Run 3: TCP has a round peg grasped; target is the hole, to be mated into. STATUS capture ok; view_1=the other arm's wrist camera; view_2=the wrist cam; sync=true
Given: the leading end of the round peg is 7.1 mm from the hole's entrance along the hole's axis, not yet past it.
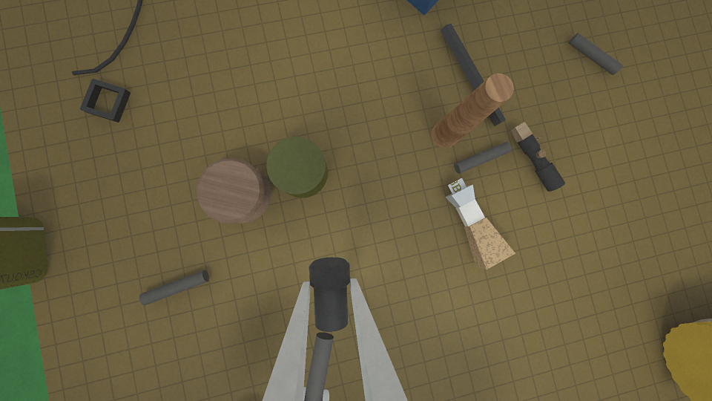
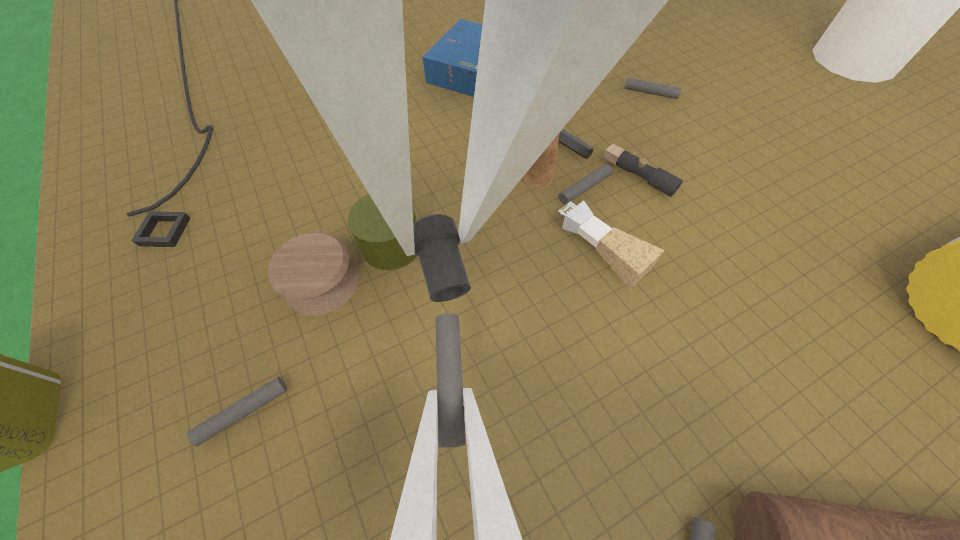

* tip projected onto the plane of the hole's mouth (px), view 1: (324, 320)
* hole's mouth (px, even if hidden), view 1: (331, 322)
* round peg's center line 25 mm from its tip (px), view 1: (313, 394)
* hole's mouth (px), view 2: (450, 293)
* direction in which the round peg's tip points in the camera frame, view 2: [-0.08, -0.86, 0.51]
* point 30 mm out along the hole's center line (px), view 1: (334, 389)
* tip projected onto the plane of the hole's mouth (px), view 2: (441, 298)

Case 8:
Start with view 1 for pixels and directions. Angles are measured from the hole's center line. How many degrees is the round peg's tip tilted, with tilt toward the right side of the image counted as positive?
13°

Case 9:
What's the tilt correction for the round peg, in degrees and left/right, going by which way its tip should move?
13° left
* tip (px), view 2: (447, 318)
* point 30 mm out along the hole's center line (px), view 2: (476, 382)
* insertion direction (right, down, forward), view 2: [-0.30, -0.89, 0.35]

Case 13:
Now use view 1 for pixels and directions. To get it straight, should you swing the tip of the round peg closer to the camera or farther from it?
closer

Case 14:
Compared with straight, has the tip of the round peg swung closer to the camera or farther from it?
farther

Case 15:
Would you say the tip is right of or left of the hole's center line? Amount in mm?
left, 3 mm

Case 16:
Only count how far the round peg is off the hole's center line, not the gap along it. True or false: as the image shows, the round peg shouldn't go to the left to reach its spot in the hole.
True
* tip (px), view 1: (325, 335)

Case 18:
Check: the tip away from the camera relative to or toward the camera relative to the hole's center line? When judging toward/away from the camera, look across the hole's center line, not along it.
away

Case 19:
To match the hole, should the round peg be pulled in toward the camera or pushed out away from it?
Pulled in

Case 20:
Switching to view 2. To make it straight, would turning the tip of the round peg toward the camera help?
Yes
